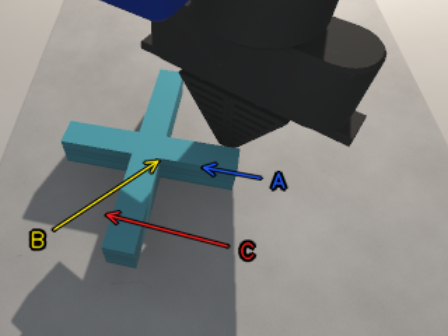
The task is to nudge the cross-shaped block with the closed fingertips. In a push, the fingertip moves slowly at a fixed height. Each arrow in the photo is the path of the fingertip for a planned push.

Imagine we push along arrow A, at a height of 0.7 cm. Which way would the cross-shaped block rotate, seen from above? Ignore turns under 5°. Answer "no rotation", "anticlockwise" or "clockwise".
no rotation
